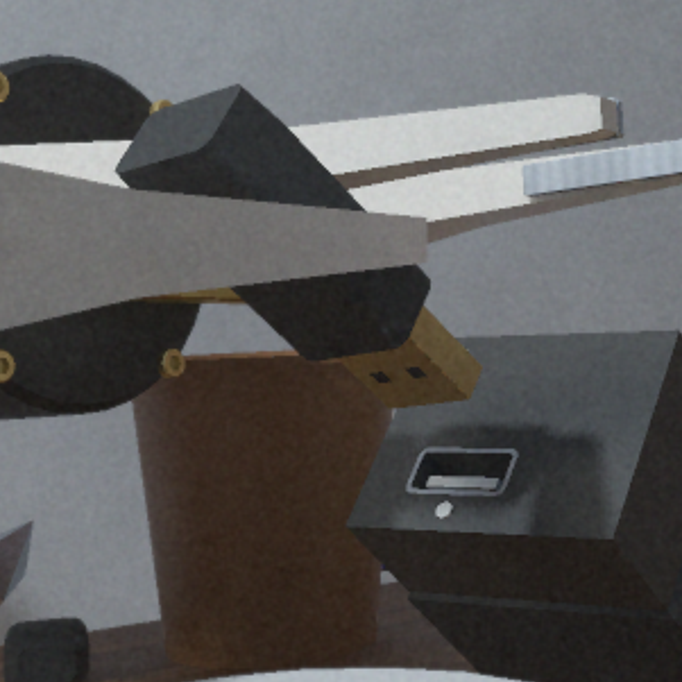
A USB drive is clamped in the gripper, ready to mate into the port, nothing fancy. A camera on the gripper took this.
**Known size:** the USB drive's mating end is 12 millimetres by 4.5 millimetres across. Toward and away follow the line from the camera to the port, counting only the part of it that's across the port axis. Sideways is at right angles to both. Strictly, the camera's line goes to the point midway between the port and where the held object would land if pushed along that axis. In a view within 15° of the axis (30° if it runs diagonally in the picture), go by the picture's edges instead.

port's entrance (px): x=461, y=471
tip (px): x=436, y=389
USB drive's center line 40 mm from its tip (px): x=193, y=145
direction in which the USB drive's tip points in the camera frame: [0.55, 0.65, 0.53]
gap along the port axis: 0.0116 m
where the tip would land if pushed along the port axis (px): x=485, y=449
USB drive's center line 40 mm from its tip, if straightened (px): x=232, y=138
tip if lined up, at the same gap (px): x=411, y=412
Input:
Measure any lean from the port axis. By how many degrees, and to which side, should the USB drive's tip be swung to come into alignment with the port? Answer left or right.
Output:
5 degrees, left
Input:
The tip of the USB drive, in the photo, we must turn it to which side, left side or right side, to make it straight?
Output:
left
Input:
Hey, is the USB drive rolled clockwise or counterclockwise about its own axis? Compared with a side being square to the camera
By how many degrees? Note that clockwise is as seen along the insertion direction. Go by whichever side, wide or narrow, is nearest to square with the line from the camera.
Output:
counterclockwise, 36°
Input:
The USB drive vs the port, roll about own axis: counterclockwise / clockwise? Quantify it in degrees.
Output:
0°
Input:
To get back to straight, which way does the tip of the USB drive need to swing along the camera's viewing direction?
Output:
Away from the camera
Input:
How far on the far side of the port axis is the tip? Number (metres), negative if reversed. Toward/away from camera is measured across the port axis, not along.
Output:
0.0002
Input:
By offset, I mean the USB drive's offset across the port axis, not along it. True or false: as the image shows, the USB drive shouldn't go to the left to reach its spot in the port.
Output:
False
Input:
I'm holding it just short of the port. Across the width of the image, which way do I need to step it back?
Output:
To the left.
